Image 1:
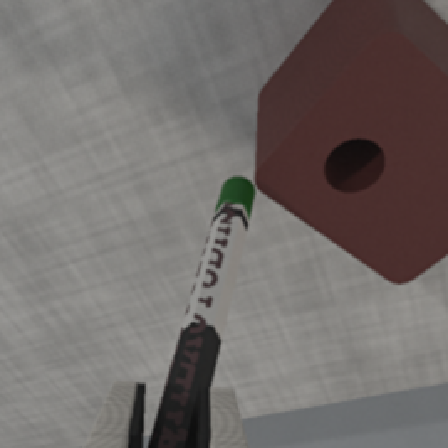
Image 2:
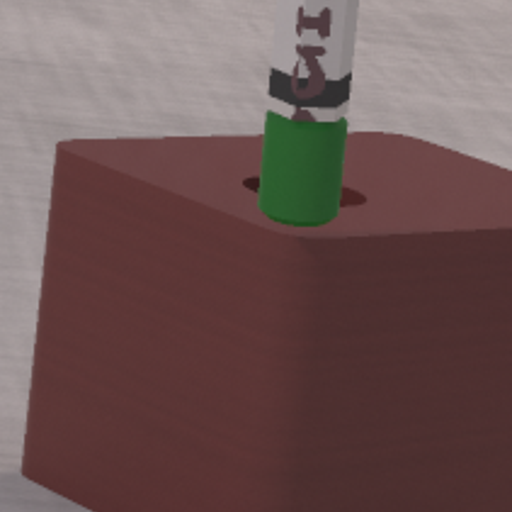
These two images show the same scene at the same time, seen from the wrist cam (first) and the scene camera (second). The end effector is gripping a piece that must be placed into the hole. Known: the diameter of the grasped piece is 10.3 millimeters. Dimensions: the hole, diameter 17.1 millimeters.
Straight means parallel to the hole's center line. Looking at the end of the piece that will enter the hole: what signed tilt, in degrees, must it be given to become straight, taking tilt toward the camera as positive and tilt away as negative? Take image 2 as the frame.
6°
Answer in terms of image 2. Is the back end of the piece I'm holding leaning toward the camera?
Yes.
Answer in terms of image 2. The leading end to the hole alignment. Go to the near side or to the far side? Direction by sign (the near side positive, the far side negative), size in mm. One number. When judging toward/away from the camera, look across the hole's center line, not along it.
-33.2
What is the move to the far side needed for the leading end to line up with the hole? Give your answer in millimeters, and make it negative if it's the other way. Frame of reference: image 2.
+33.2
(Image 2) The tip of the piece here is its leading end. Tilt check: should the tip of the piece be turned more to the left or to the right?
left
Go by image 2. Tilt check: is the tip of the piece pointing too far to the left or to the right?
right
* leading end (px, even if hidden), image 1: [239, 189]
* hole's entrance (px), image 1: [354, 166]
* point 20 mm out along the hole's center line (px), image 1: [359, 208]
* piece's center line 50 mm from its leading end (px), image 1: [209, 303]
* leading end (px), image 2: [297, 216]
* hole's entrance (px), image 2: [305, 191]
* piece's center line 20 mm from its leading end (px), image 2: [312, 61]
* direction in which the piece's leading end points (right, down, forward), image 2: [-0.13, 0.91, 0.39]
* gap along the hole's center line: 3.5 mm
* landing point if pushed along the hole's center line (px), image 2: [294, 243]
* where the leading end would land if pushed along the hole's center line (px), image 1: [239, 182]
